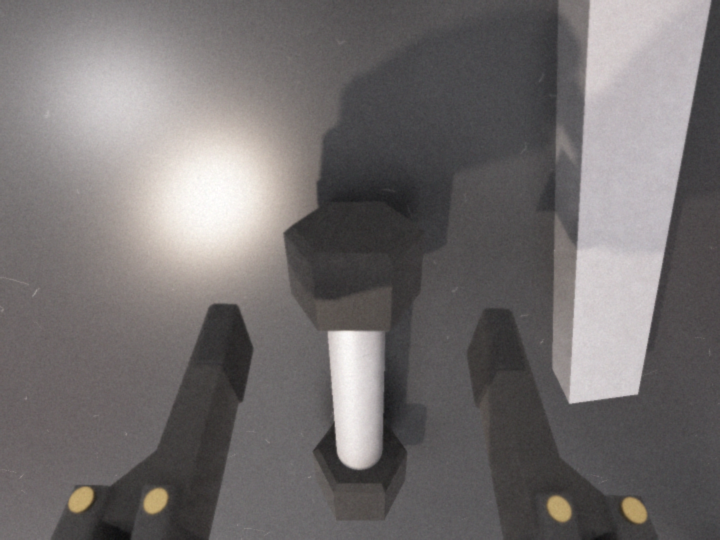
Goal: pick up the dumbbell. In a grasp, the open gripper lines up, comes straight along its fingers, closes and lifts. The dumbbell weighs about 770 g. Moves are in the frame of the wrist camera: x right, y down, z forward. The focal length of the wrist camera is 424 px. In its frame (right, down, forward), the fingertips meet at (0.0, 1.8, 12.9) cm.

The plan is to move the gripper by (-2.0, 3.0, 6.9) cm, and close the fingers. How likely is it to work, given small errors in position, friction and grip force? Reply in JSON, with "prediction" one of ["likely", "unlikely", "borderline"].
{"prediction": "likely"}

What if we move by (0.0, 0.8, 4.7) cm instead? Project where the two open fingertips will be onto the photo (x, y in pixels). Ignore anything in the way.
(277, 331) and (443, 334)

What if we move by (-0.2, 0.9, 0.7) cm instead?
(248, 353) and (463, 357)

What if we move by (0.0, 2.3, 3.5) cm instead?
(271, 375) and (449, 378)

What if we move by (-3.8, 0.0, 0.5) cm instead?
(132, 325) and (350, 329)
